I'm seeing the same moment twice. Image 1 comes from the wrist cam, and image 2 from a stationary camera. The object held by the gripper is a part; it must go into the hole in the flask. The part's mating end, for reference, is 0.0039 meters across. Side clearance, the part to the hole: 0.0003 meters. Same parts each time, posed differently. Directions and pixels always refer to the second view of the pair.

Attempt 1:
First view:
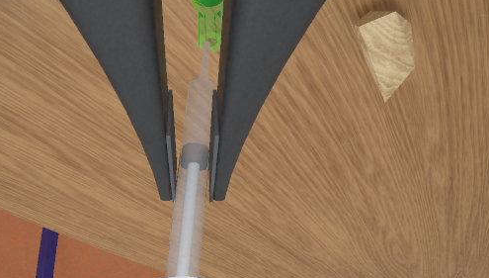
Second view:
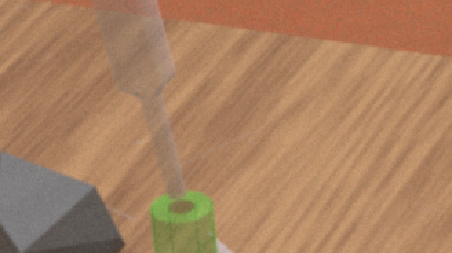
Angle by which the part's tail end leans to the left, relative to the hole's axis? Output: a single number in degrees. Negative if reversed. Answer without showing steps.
8
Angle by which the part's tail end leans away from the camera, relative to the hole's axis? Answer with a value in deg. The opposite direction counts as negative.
2
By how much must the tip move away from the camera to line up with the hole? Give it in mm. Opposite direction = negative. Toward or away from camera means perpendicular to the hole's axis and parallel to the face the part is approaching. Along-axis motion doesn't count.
-1.7
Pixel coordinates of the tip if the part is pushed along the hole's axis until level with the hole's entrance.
(178, 201)

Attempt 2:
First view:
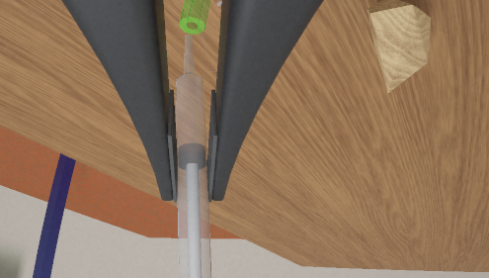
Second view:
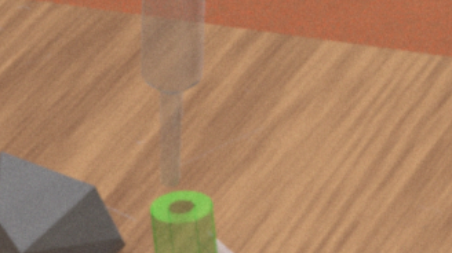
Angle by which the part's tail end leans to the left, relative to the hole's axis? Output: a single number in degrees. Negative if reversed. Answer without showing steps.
-6
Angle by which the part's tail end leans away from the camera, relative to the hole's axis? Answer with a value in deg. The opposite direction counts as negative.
-9
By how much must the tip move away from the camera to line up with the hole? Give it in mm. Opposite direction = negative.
-0.1
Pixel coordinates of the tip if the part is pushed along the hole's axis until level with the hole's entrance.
(172, 207)

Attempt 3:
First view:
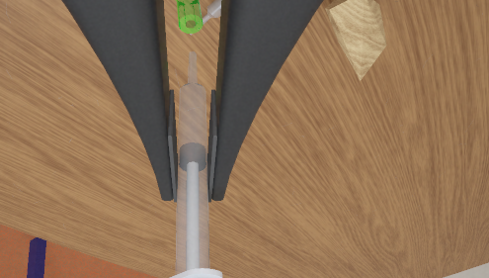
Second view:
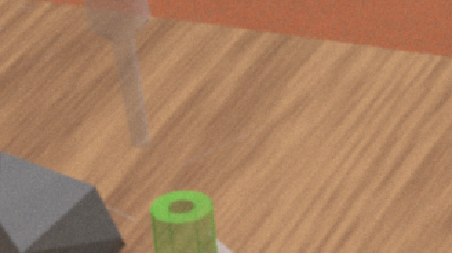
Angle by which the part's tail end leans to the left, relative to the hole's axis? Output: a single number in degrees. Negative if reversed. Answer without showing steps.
3
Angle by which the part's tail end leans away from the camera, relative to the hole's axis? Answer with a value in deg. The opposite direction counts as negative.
3
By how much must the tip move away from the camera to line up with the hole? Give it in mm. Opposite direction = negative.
2.3
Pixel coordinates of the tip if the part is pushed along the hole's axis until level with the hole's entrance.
(149, 217)

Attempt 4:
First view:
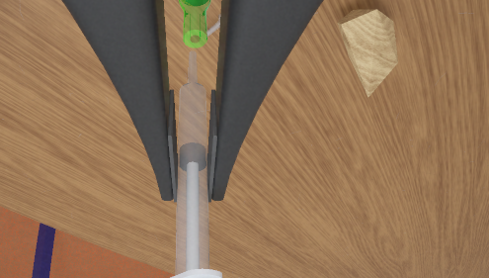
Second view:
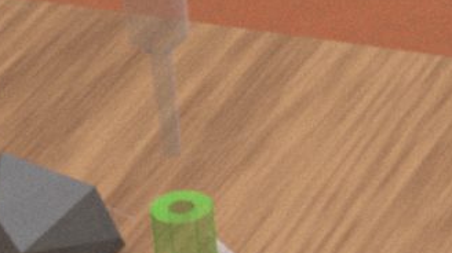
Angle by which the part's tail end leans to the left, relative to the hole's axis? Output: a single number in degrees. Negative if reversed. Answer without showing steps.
0
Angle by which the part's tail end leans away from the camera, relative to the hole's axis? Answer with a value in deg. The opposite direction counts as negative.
0
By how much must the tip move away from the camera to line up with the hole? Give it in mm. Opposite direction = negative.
-0.9
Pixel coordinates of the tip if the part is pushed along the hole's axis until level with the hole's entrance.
(177, 204)

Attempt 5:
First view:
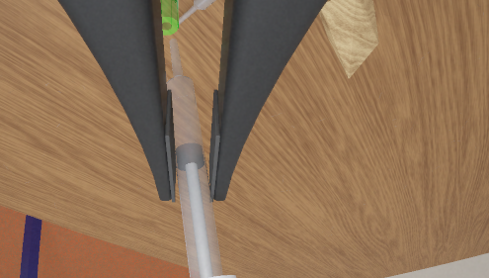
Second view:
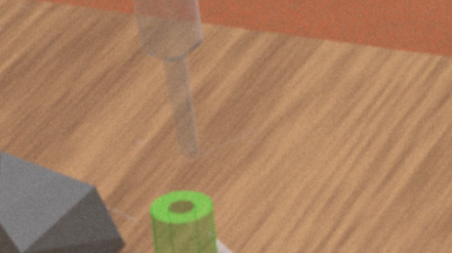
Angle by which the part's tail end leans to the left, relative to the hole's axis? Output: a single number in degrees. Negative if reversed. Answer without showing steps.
3
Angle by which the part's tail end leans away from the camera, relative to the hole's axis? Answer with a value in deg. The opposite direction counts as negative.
-7
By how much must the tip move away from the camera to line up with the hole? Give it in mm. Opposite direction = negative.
1.9
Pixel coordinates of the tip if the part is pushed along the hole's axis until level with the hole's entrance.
(195, 211)

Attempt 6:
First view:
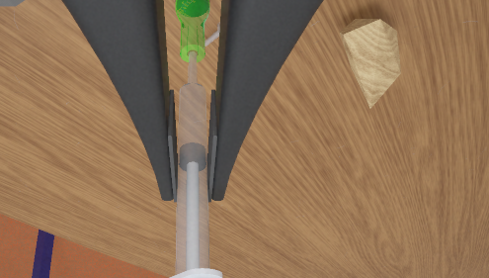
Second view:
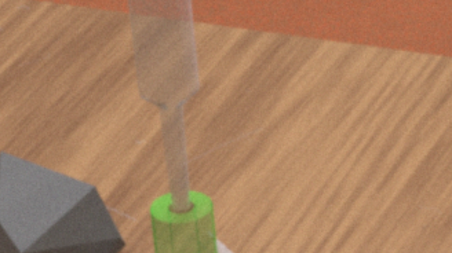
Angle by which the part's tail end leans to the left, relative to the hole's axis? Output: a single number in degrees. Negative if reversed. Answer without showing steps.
0
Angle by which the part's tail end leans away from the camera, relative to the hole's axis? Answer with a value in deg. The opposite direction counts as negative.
0
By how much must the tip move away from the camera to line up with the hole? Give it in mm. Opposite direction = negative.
0.0
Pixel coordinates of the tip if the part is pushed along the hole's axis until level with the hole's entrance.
(181, 206)
